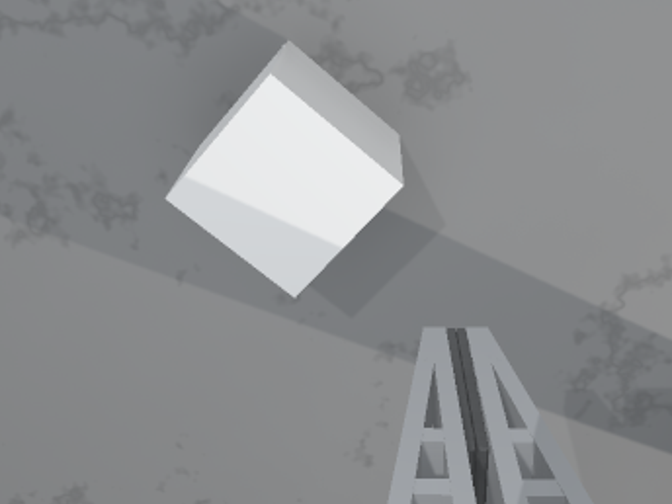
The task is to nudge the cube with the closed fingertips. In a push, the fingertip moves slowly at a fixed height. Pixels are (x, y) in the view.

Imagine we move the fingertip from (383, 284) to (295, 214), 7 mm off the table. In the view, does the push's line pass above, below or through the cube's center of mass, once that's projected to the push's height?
Below it

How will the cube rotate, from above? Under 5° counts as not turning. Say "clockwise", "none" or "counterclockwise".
clockwise
